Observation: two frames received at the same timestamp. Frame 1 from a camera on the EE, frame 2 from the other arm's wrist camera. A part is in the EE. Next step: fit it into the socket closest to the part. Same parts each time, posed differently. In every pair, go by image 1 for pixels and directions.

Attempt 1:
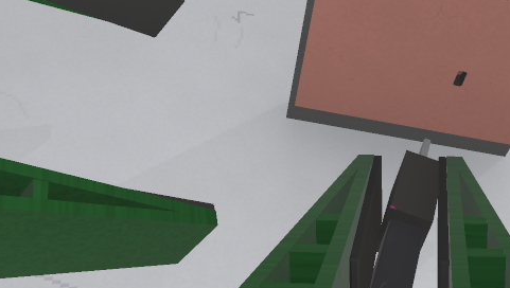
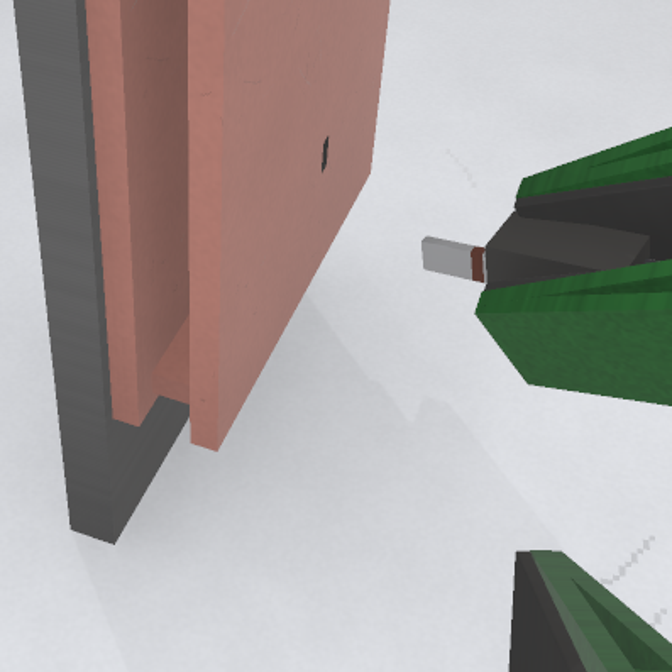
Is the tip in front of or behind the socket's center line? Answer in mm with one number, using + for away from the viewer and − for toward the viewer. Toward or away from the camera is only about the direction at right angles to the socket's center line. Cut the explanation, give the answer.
3.9
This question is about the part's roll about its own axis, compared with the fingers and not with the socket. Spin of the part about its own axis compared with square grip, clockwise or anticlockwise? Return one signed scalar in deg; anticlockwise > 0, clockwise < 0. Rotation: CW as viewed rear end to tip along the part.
-17
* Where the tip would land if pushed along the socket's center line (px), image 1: [426, 91]

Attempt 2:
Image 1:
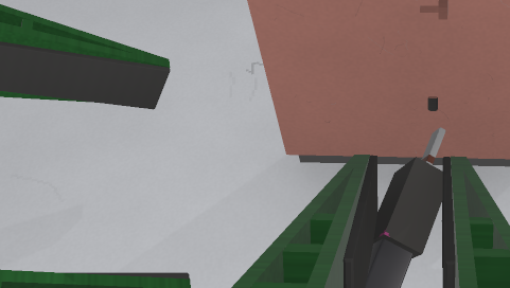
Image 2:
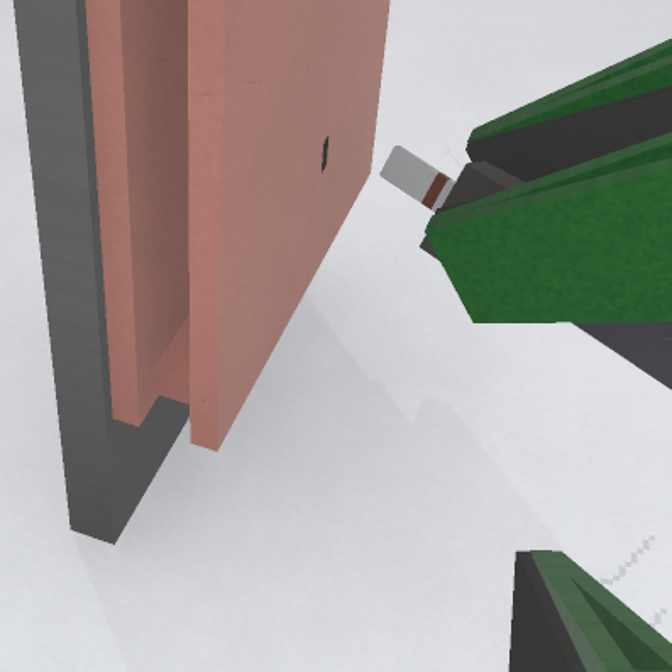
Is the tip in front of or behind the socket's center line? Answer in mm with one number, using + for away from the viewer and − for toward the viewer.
-0.4
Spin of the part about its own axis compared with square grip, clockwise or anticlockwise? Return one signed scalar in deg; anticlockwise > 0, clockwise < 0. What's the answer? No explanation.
-25
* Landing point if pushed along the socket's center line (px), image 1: [439, 102]

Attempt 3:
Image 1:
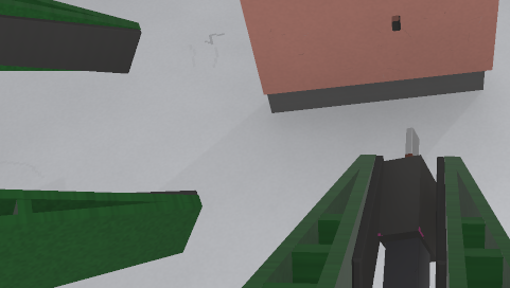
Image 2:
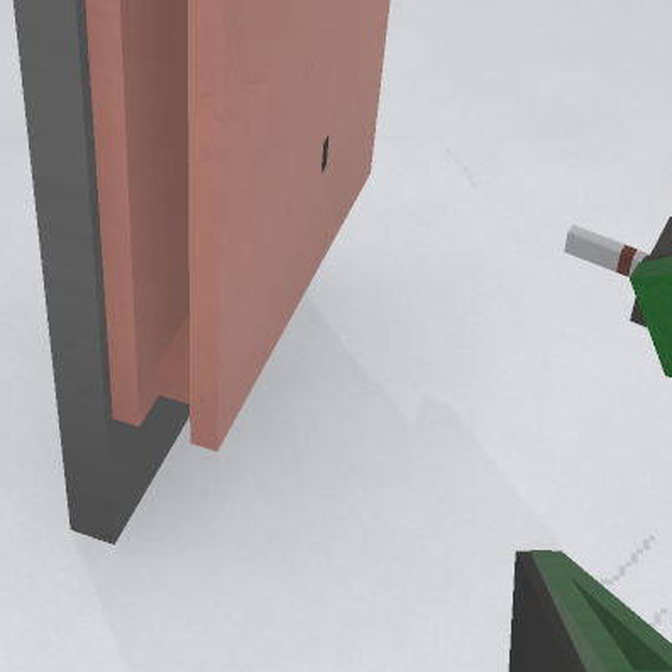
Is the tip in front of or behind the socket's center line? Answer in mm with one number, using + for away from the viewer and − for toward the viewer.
2.8
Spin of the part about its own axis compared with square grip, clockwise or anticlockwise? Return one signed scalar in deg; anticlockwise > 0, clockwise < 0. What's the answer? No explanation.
18
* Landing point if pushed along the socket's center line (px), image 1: [395, 33]

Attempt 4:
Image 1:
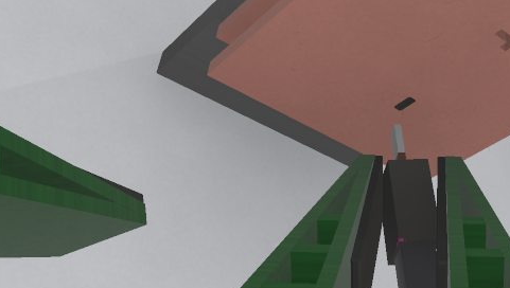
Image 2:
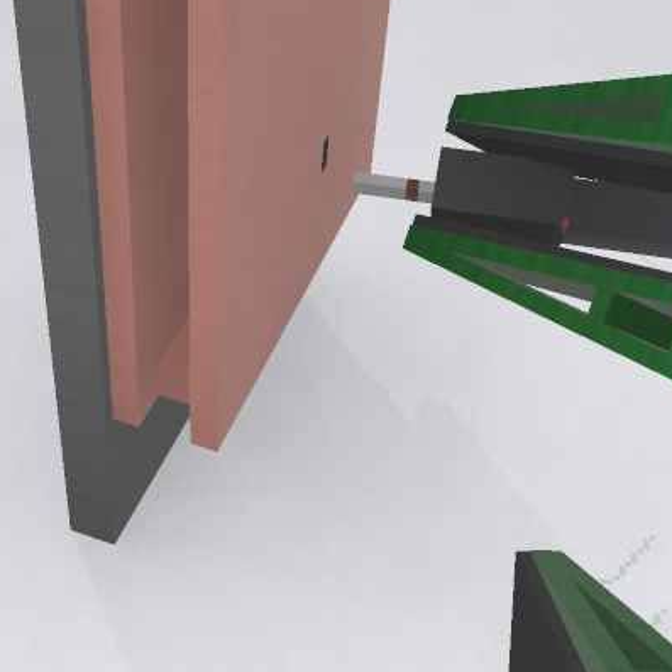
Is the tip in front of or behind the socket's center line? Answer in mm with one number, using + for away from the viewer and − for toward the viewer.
3.2
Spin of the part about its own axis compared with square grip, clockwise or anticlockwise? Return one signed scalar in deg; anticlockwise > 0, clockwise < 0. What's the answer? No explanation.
-13
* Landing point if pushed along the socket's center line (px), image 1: [395, 114]

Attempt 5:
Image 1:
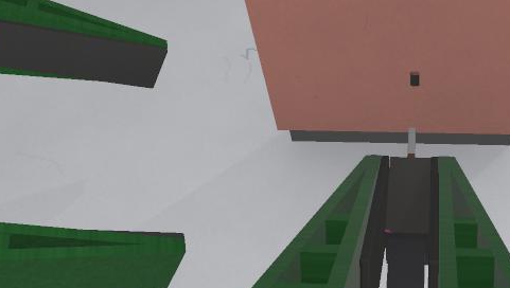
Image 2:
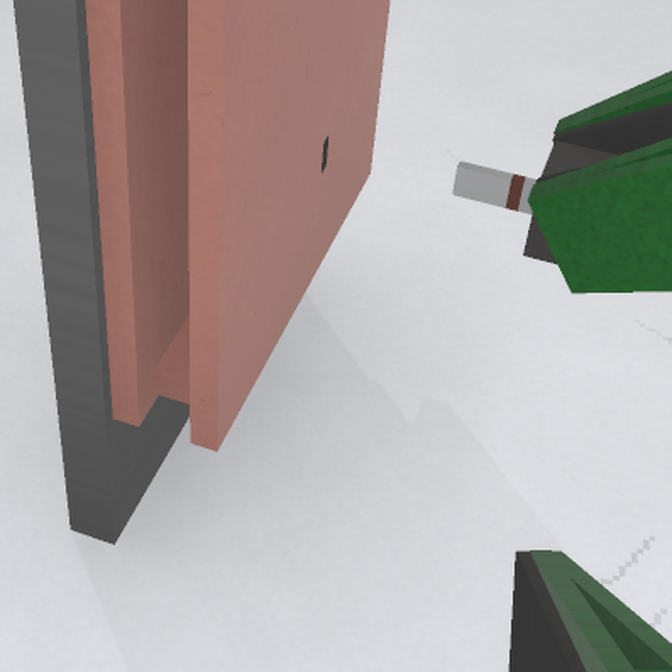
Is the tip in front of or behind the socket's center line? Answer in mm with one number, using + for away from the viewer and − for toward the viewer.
-1.2
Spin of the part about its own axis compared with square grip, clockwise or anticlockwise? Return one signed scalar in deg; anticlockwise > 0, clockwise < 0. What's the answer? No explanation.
-1
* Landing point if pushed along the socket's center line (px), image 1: [414, 75]

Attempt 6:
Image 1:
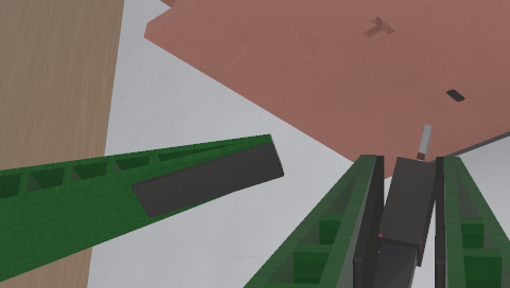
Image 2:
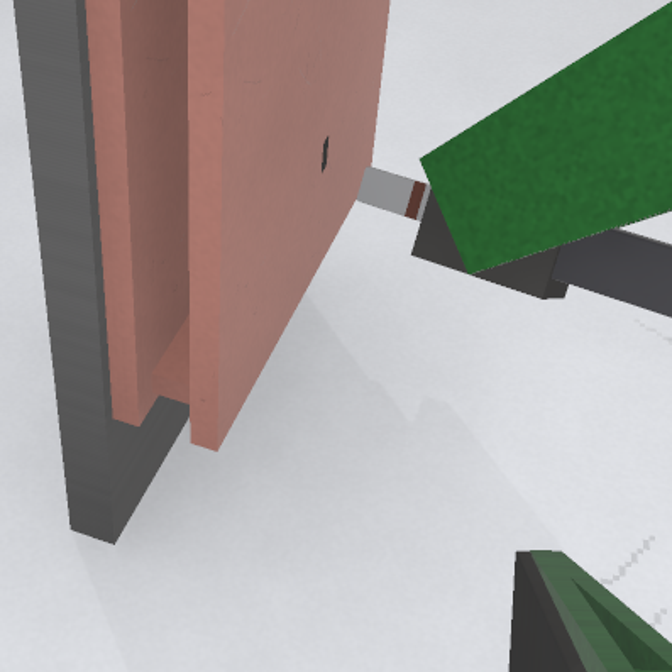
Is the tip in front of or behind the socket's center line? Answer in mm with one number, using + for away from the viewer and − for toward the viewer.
1.5
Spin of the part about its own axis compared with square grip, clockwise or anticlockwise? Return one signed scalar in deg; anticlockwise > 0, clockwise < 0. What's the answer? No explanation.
0
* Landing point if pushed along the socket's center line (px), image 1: [426, 102]
